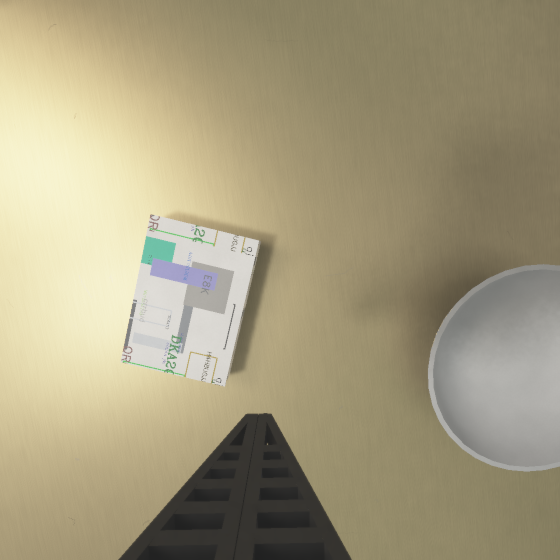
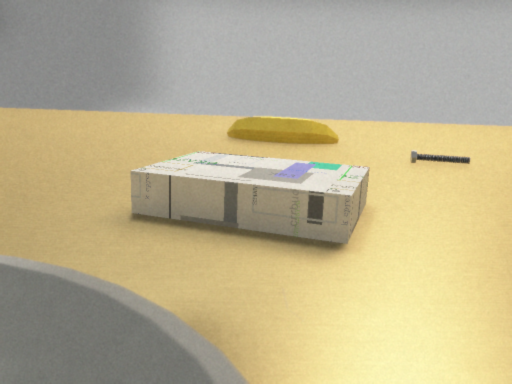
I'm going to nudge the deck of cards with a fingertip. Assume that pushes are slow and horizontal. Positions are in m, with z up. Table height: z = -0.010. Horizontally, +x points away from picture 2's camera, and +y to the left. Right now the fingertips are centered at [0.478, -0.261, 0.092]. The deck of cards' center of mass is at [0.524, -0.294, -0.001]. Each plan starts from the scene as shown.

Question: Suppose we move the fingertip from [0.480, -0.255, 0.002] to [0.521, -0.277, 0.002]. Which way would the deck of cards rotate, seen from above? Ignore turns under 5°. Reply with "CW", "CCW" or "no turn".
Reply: CW

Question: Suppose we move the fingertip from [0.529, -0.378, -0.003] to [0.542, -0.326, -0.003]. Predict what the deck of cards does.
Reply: It slides, and turns counterclockwise by about 15° (seen from above).

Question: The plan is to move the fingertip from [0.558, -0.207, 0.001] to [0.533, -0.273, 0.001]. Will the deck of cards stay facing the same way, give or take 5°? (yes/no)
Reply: yes

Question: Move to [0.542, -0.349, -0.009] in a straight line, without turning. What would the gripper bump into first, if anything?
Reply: The deck of cards

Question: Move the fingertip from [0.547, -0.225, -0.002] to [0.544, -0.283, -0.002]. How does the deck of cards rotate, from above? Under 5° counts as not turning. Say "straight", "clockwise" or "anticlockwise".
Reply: clockwise

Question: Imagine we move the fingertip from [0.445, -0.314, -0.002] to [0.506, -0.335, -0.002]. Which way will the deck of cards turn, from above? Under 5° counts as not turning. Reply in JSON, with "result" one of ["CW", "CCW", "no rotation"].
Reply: {"result": "CCW"}

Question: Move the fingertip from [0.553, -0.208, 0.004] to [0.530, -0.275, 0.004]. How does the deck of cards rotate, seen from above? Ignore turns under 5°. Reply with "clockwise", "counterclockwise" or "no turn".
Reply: no turn

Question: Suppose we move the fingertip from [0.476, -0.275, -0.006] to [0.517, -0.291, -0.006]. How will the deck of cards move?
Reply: It slides along with almost no turn.

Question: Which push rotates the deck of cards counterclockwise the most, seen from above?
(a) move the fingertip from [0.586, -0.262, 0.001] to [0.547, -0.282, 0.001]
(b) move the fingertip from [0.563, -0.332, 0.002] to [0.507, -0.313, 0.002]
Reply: (a)

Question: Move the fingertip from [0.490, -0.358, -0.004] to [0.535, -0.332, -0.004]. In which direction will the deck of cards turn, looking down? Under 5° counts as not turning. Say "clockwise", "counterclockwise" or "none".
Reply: counterclockwise
